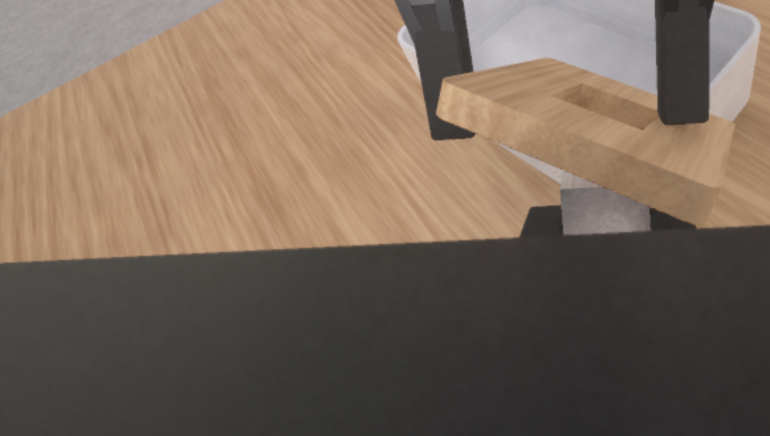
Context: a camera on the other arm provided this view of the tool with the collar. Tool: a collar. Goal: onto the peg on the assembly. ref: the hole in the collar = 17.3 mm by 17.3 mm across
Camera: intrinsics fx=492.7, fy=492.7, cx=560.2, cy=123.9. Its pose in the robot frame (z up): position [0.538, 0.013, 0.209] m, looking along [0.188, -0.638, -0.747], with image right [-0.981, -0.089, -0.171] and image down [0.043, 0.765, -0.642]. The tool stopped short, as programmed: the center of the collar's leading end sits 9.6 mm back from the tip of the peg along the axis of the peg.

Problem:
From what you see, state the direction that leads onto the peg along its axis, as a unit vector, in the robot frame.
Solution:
[0.00, 0.61, -0.79]
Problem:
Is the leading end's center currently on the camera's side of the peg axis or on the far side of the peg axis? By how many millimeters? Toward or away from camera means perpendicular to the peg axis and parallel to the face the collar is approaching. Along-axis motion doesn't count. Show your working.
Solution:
Leading end at (600,134), peg at (602,173)
Gap along the axis ≈ 9.6 mm
Pushed straight on, it lands at (603,182)
Its miss has a component of 9.0 px towards the camera
Scale that way ≈ 1.58 px/mm
Offset = 9.0 / 1.58 = 5.7 mm
Answer: camera's side, 5.7 mm
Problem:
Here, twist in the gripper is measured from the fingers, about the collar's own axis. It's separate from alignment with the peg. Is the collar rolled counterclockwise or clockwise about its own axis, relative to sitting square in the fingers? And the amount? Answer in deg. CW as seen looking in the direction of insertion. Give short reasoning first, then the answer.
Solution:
Across its leading end, its midline runs from (497,94) to (717,179)
Square in the fingers, that would run from (484,102) to (713,165)
So it's rolled about 19° clockwise
Answer: clockwise, 19°
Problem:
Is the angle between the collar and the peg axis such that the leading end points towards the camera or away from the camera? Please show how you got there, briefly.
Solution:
If it were straight, the collar would be seen about 77° from end-on
It's seen about 72° from end-on
Its rear end leans 77 - 72 = 5° towards the camera, so its leading end points away from the camera
Answer: away
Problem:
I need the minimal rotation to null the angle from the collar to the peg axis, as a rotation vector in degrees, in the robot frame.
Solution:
[3, 16, 13]
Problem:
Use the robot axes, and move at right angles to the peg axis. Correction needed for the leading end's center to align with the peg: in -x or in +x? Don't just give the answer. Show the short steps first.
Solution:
Move right ≈ 0.0 mm, along [-0.99, -0.09, -0.07]
Move away from the camera ≈ 5.7 mm, along [0.11, -0.79, -0.60]
x: 0.0 × -0.99 + 5.7 × 0.11 = 0.6 mm
Answer: +x
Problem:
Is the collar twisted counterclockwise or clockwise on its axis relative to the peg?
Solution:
clockwise
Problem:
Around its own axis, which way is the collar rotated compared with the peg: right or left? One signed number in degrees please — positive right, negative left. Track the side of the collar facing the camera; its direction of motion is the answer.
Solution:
-18
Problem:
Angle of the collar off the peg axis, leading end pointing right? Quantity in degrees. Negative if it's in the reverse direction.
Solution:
-20
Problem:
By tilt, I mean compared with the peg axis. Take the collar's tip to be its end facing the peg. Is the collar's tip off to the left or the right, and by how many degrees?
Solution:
The left, 20°
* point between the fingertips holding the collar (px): (568,126)
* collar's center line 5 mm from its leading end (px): (607,110)
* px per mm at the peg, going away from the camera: 1.5
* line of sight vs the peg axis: 72°
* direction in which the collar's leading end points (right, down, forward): [-0.26, 0.91, 0.31]
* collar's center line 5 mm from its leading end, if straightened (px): (598,108)
